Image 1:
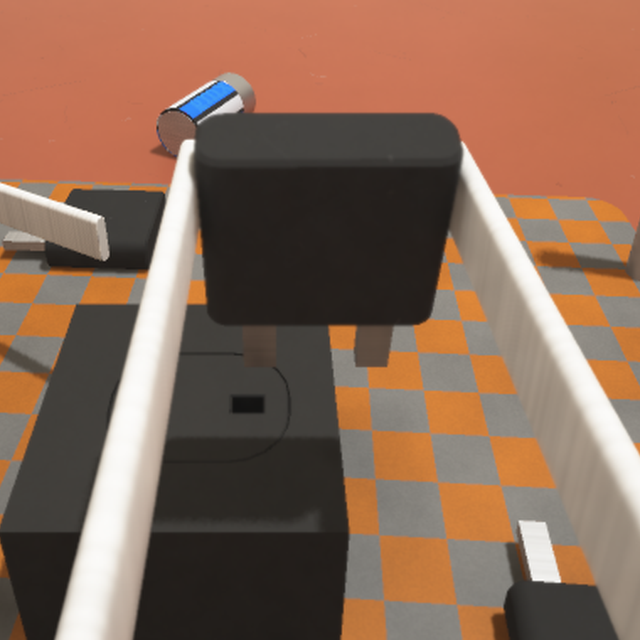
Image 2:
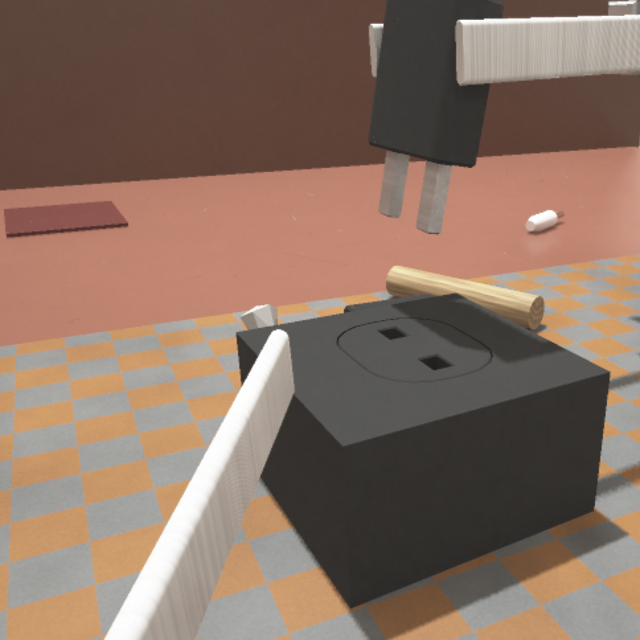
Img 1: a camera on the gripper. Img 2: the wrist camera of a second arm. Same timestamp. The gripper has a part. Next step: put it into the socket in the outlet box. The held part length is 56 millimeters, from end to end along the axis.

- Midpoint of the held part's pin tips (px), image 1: (315, 360)
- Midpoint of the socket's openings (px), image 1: (199, 403)
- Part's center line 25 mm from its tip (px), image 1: (319, 274)
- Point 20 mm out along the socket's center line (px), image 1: (195, 337)
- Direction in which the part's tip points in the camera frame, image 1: [0.00, 0.77, 0.64]
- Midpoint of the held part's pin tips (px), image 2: (407, 223)
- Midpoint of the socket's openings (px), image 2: (413, 346)
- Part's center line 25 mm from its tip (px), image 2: (422, 129)
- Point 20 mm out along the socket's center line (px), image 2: (413, 270)
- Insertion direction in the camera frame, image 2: [-0.02, 0.92, 0.40]
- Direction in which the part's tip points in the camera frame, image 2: [-0.17, 0.94, 0.30]
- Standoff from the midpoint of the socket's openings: 25.0 mm
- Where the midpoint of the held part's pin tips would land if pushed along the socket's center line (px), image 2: (408, 309)
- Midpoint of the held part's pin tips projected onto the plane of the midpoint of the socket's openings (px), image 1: (311, 447)
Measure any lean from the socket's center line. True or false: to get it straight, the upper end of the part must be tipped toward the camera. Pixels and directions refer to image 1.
False
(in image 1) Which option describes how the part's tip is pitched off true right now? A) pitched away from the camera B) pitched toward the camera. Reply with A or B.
A
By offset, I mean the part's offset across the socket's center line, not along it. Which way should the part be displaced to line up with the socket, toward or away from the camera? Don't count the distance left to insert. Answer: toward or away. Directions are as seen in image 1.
away
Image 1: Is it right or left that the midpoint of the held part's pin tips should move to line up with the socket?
Left
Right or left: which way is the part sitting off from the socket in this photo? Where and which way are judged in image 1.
right
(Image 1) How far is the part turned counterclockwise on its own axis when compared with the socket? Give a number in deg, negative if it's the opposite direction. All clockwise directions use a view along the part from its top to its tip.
0
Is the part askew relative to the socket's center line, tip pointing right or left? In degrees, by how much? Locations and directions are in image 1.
1° right
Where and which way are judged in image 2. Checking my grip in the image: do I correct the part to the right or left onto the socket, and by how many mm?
Right, 1.3 mm
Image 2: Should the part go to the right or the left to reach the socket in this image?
The right
